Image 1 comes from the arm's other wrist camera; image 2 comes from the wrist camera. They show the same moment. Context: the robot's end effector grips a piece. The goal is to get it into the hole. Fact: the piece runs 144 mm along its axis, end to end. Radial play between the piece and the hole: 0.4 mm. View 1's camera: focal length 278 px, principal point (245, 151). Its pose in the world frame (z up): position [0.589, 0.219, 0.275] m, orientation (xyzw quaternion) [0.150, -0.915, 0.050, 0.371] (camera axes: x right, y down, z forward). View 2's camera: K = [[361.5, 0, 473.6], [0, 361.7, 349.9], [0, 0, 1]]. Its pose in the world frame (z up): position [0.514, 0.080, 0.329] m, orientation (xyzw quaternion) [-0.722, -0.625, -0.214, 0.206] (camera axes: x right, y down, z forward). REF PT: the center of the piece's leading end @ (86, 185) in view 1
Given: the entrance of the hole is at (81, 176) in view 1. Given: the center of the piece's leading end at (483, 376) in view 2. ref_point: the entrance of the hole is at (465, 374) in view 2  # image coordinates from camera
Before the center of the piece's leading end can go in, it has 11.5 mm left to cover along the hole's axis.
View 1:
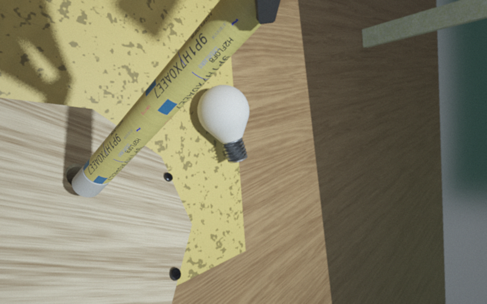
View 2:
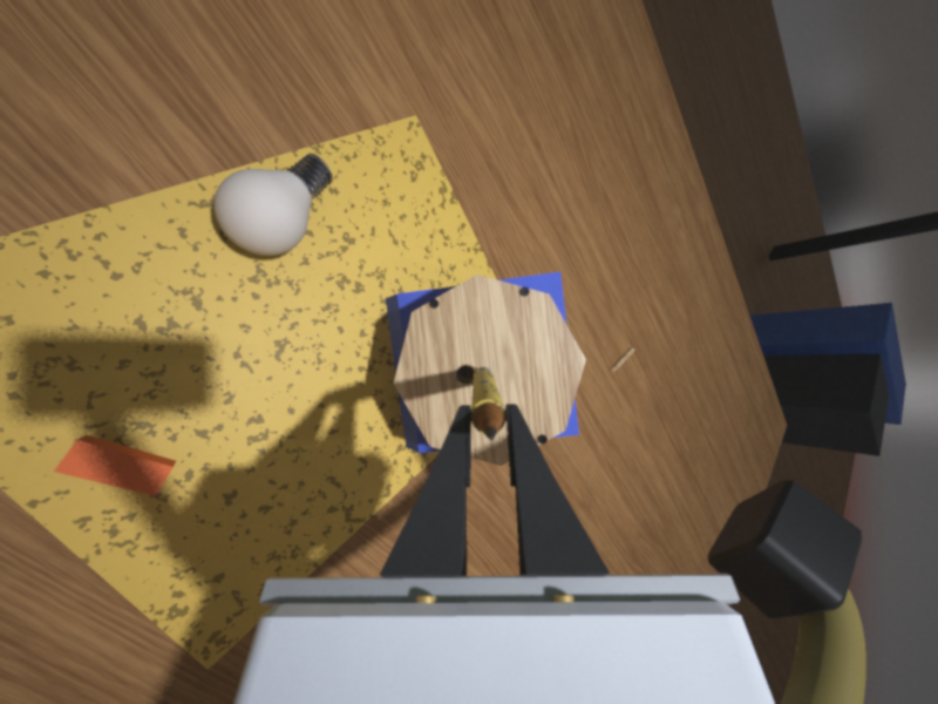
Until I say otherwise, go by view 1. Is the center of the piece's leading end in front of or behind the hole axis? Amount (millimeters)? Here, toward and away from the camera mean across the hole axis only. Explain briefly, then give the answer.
Leading end at (86, 185), hole at (81, 176)
Gap along the axis ≈ 11.5 mm
Pushed straight in, it lands at (76, 197)
Its miss has a component of 20.8 px toward the viewer
Scale that way ≈ 1.68 px/mm
Offset = 20.8 / 1.68 = 12.4 mm
Answer: in front, 12.4 mm
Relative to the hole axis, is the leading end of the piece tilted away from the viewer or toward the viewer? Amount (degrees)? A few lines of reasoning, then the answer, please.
If it were straight, the piece would be seen about 37° from end-on
It's seen about 36° from end-on
Its back end leans 37 - 36 = 1° toward the viewer, so its leading end points away from the viewer
Answer: away, 1°
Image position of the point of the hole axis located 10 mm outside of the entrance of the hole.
(90, 166)
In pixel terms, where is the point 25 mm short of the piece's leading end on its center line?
(109, 159)
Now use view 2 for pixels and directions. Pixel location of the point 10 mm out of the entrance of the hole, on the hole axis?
(464, 376)
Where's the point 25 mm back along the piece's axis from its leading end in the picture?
(484, 381)
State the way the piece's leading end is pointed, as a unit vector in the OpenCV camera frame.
[0.01, -0.06, 1.00]
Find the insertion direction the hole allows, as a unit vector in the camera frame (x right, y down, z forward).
[0.03, -0.06, 1.00]
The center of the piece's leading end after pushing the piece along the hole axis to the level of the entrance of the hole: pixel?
(483, 374)
